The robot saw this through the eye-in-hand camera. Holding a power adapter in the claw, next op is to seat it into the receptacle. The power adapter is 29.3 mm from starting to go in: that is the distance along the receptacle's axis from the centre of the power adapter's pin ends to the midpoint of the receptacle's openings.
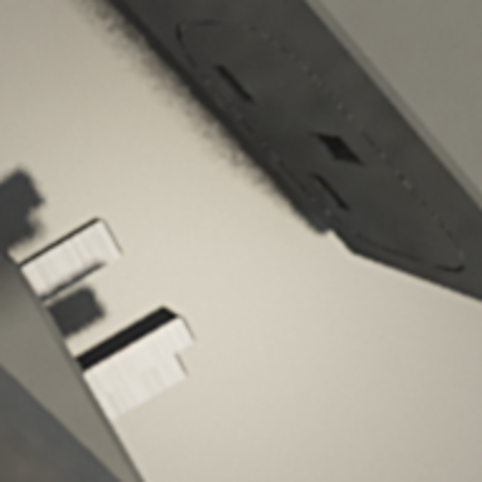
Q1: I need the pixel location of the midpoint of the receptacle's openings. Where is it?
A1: (310, 144)
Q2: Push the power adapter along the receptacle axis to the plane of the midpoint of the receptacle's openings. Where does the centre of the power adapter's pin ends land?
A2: (319, 161)
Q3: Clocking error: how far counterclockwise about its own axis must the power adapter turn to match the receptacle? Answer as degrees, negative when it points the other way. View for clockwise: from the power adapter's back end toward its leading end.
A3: 0
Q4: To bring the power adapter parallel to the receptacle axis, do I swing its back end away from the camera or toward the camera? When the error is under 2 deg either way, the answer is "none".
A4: away
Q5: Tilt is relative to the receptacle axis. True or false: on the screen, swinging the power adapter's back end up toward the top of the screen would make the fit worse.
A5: True
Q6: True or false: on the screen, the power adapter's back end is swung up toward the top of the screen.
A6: True
